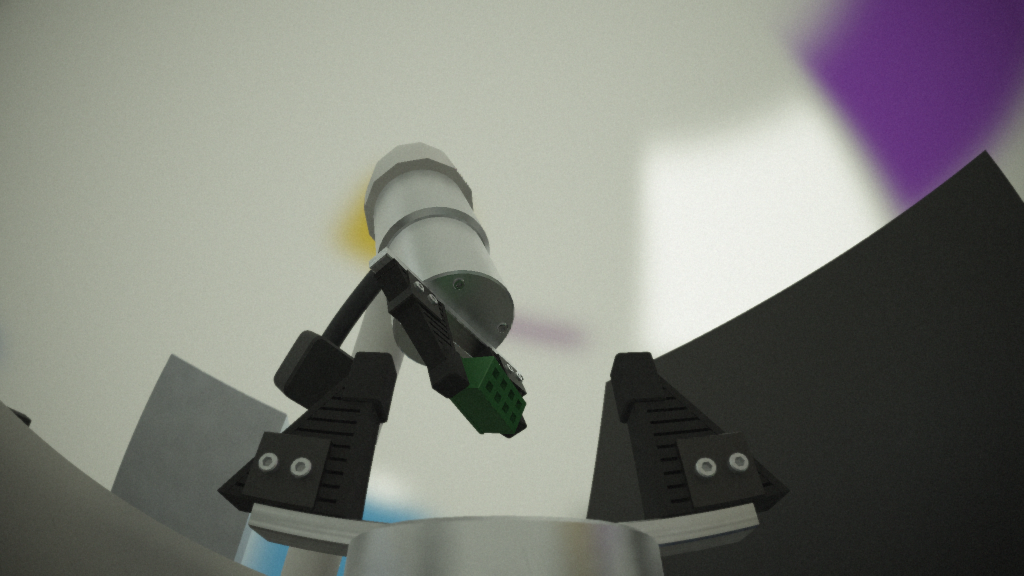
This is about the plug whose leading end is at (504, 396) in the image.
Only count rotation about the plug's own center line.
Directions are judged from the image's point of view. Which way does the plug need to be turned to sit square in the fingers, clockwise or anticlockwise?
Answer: anticlockwise
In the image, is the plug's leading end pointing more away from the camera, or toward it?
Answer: toward
